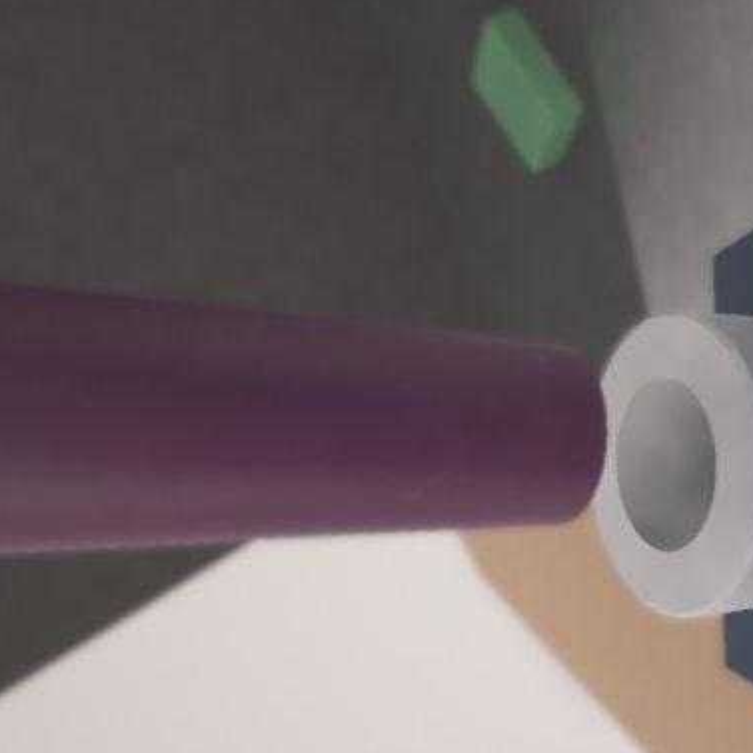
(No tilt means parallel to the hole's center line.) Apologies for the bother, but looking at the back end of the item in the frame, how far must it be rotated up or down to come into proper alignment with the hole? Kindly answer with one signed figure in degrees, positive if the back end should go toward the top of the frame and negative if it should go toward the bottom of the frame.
-2°
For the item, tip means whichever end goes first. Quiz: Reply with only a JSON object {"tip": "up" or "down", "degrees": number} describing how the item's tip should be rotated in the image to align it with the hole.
{"tip": "up", "degrees": 2}
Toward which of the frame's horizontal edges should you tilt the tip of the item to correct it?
Toward the top edge
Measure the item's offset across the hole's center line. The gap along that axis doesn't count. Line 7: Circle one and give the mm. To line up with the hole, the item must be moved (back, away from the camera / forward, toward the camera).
Forward, toward the camera, 0.7 mm
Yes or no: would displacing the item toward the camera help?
Yes
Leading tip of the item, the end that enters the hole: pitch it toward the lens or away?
Toward the lens
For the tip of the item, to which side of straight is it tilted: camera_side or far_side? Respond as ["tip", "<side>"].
["tip", "far_side"]
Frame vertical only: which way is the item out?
Toward the top
